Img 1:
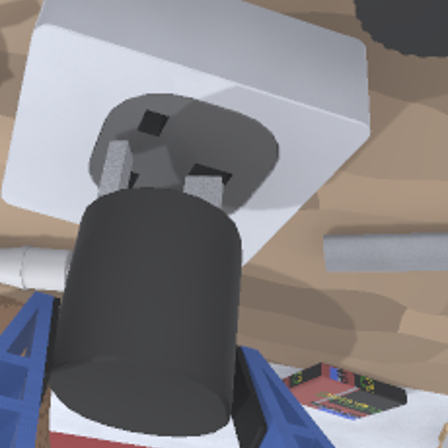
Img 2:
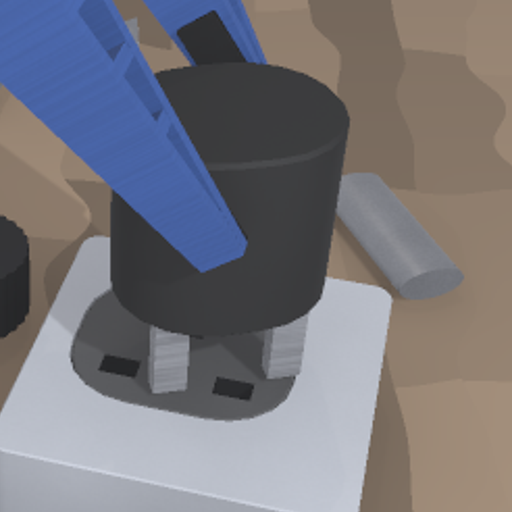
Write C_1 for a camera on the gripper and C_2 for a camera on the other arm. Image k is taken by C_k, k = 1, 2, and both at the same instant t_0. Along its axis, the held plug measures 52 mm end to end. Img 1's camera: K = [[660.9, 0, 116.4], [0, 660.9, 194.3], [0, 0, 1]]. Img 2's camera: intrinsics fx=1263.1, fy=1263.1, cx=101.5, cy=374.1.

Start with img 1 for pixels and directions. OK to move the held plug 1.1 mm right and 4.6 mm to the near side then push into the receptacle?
No. Roll the held plug 26° clockwise, as seen from its tail end. Then make that move, and slide it straight in.

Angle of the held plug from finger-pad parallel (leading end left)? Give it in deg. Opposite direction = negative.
0
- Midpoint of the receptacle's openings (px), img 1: (178, 165)
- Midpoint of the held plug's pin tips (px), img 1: (171, 179)
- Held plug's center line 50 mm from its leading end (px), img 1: (138, 394)
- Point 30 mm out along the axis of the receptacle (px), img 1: (161, 285)
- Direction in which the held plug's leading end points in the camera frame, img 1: [0.17, -0.80, 0.57]
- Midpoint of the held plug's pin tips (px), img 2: (211, 346)
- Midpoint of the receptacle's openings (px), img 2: (186, 346)
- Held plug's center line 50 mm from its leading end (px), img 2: (230, 118)
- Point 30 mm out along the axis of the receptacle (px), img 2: (199, 218)
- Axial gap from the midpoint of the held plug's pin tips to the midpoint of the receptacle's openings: 1.0 mm
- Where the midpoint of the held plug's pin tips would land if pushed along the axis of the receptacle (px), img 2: (210, 350)
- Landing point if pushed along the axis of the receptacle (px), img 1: (172, 176)

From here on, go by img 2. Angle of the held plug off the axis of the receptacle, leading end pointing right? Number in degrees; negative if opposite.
1
